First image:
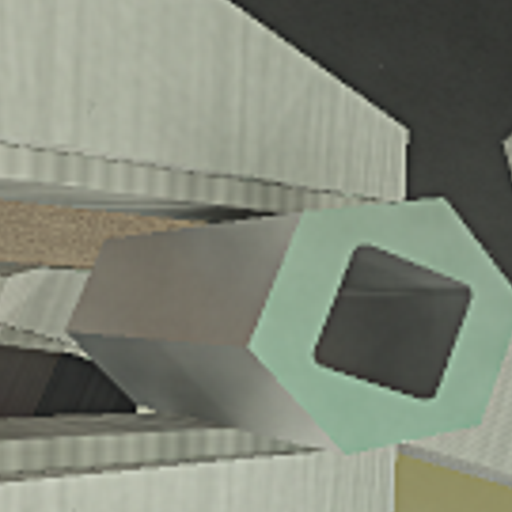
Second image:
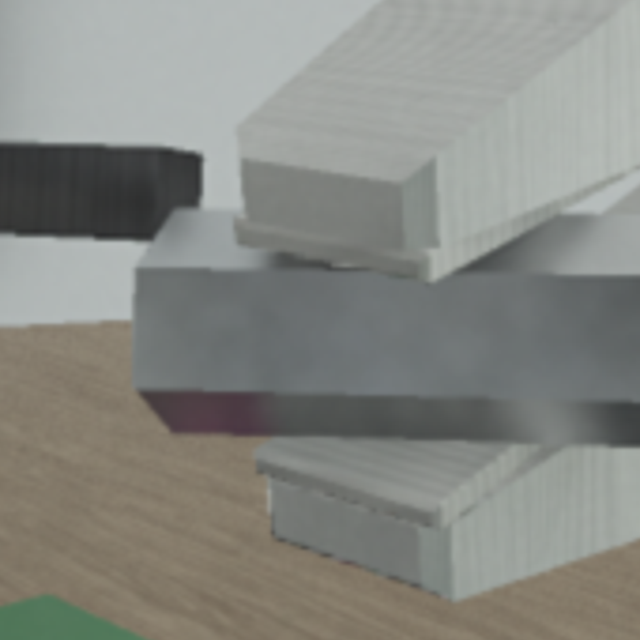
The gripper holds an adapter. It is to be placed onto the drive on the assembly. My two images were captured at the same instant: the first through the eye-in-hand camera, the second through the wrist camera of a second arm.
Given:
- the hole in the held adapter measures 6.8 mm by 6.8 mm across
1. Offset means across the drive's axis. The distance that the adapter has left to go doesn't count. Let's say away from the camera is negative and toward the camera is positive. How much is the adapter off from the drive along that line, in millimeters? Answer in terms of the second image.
+2.4 mm
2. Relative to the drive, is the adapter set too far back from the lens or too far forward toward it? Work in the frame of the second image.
Too far forward toward the lens, 2.4 mm.
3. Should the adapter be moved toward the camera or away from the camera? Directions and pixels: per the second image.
away from the camera
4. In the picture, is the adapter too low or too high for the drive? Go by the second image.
It's too low in the picture.
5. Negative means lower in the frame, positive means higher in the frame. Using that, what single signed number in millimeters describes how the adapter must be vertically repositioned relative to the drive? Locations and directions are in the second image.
+8.2 mm
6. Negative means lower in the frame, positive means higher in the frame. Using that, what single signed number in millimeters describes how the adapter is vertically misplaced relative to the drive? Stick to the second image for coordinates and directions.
-8.2 mm
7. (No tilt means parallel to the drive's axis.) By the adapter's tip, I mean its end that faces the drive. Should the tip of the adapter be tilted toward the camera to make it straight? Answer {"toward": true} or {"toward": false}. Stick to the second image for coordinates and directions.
{"toward": false}
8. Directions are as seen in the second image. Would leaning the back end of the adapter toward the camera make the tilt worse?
No
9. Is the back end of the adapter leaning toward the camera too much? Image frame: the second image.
No
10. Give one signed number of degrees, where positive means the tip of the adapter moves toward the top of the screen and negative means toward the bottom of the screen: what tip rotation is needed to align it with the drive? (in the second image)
2
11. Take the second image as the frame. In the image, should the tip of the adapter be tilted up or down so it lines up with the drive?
up
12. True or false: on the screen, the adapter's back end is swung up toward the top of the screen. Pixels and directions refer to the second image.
True
